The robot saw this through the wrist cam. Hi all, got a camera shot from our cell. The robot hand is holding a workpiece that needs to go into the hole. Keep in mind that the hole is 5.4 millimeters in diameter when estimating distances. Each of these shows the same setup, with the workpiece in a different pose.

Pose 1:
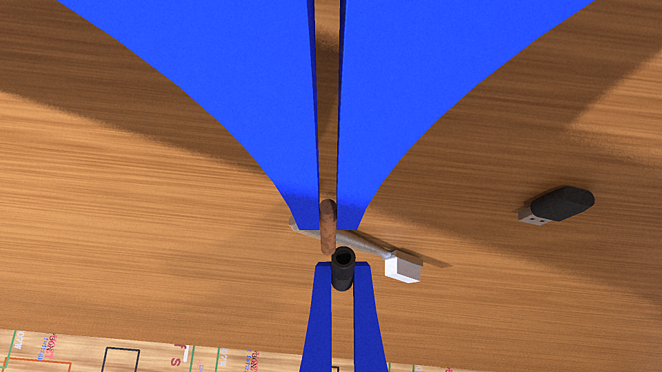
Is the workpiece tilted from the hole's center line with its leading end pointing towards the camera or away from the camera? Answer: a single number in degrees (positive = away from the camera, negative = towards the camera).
0
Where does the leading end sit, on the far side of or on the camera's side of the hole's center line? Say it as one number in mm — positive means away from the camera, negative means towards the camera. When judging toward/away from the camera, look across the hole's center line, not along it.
0
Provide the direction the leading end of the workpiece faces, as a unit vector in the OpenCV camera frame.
[0.00, 0.44, 0.90]
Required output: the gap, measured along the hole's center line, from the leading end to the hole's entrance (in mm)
7

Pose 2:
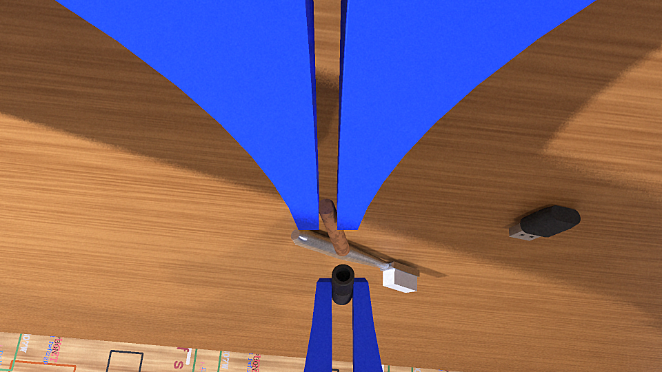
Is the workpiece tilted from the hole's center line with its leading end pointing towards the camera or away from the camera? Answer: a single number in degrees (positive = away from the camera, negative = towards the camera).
0
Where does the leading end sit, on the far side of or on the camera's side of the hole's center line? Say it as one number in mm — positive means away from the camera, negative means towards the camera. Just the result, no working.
1
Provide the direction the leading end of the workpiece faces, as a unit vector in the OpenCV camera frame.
[0.16, 0.45, 0.88]
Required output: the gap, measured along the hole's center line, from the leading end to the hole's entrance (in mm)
25

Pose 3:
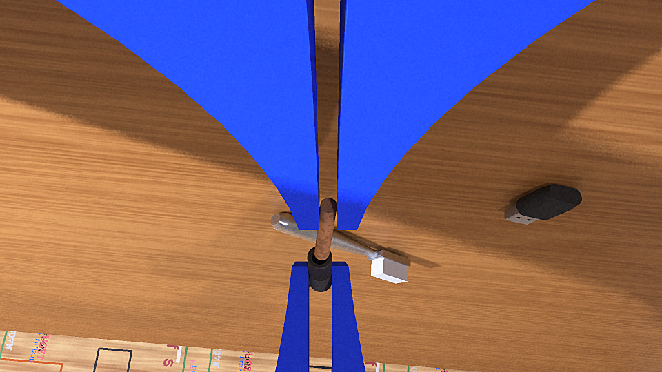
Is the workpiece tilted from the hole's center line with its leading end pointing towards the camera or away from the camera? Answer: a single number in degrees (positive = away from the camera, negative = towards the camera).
-3
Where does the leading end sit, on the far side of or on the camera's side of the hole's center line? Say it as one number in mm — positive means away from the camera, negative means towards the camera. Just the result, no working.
1
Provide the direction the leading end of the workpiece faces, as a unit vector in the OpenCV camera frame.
[-0.06, 0.50, 0.86]
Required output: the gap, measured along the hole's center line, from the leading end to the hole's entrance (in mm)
1

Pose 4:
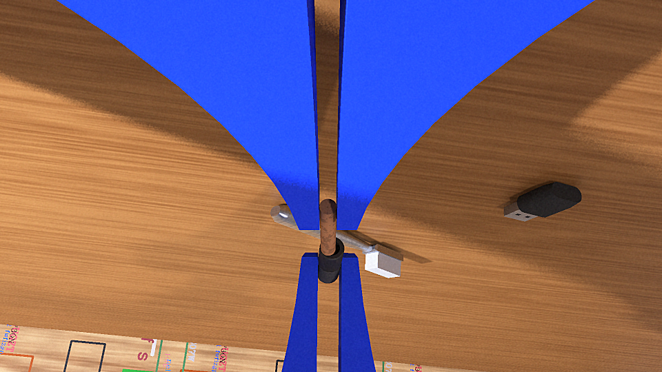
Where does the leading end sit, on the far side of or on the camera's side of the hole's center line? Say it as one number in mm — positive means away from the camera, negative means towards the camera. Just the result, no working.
-1
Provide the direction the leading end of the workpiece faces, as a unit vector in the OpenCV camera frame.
[0.00, 0.44, 0.90]
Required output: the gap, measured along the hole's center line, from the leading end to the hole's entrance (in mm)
0

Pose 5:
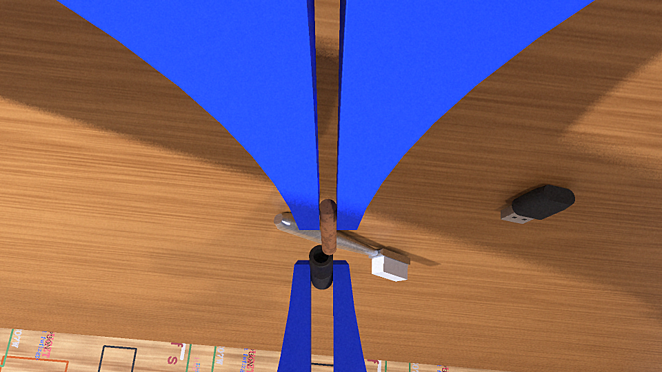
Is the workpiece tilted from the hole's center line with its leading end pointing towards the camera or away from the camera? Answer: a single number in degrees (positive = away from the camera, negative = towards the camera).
0
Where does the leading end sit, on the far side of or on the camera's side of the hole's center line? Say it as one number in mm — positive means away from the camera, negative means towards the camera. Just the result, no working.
0
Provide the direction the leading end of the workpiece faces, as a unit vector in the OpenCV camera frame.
[0.01, 0.44, 0.90]
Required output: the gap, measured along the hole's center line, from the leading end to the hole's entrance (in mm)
8

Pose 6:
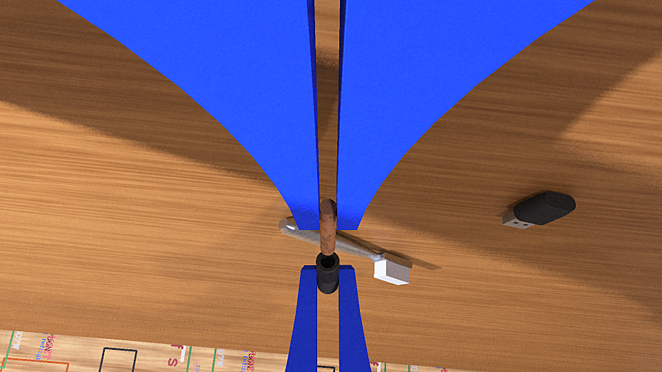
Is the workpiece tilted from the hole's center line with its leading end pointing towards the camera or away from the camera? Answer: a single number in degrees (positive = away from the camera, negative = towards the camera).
0
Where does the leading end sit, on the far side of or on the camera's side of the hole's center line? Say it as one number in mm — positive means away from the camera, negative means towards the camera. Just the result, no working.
0
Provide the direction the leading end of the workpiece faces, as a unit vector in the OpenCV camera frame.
[0.00, 0.44, 0.90]
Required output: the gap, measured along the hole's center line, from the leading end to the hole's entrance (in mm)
13

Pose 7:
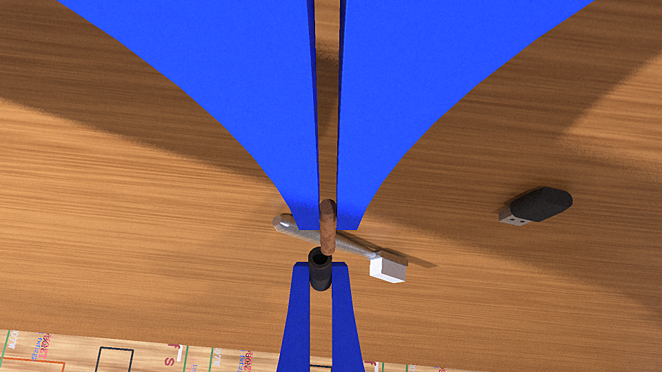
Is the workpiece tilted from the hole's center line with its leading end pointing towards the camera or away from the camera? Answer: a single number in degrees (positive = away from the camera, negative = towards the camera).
0
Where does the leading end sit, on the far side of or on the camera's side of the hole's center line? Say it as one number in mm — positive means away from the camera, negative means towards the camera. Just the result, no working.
0
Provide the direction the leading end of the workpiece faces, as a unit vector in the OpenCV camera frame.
[0.00, 0.44, 0.90]
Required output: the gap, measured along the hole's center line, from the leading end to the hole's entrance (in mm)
9

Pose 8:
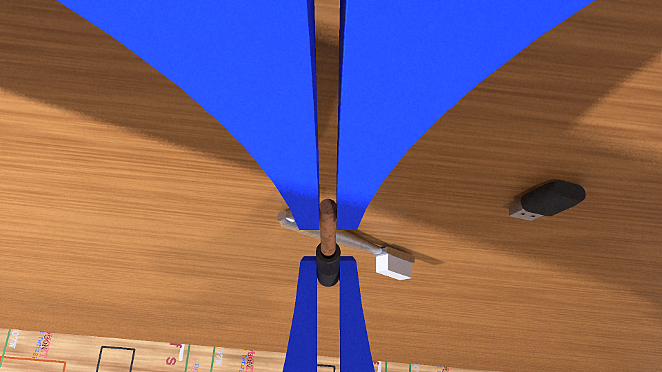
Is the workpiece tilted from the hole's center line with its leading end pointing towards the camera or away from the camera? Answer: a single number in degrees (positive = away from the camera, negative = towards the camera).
0
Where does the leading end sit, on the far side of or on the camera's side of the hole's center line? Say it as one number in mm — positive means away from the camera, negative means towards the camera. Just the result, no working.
0
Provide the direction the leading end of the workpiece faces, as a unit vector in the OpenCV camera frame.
[0.00, 0.44, 0.90]
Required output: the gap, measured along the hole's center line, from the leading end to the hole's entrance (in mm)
3
